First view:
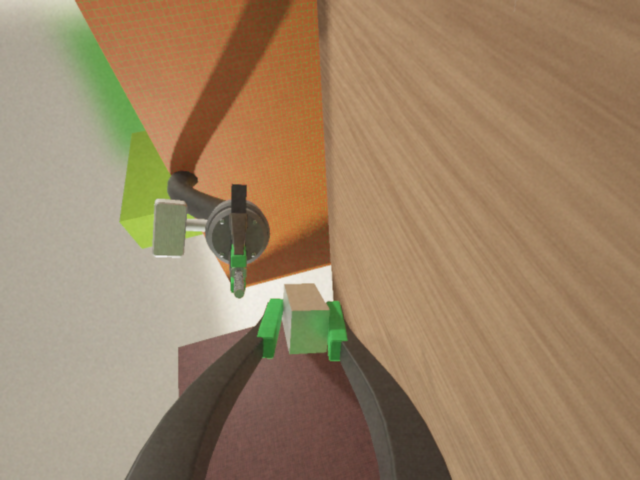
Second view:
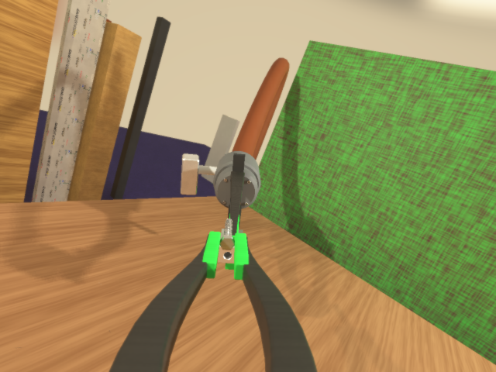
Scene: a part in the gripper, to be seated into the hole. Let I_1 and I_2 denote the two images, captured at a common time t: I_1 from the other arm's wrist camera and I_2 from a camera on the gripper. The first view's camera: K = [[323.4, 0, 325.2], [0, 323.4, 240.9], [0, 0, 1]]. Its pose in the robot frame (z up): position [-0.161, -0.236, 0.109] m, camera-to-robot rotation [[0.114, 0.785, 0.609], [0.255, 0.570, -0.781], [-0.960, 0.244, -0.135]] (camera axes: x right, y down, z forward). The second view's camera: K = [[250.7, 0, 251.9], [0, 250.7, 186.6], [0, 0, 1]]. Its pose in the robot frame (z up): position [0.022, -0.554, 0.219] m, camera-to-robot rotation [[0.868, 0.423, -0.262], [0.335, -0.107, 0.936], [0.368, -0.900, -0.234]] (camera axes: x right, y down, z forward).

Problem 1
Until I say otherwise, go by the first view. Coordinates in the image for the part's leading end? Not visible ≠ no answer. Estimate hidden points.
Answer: (239, 294)
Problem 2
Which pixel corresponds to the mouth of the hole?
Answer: (299, 297)
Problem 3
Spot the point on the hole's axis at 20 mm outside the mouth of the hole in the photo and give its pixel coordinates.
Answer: (294, 284)
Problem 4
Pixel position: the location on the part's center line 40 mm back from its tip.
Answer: (239, 273)
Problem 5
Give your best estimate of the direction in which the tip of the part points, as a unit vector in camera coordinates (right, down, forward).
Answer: [0.26, 0.19, -0.95]
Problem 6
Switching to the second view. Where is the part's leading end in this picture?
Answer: (228, 221)
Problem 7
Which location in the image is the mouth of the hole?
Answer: (227, 255)
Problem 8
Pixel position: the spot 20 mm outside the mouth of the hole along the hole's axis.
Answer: (226, 268)
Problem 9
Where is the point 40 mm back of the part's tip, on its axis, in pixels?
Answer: (227, 241)
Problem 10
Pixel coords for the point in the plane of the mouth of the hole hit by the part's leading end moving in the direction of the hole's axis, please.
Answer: (229, 220)
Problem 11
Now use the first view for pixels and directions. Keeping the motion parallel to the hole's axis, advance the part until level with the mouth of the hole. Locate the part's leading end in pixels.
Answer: (239, 295)
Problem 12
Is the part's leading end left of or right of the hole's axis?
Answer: Left
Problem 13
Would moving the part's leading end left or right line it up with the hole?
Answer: Right
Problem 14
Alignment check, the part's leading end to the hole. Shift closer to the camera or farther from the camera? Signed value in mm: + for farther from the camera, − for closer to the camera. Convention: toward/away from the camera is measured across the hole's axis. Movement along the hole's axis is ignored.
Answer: 7
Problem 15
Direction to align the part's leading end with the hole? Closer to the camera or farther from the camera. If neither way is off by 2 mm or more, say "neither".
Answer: Farther
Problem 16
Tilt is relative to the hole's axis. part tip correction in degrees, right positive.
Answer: -2
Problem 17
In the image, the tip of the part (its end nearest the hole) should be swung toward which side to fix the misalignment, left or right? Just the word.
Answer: left
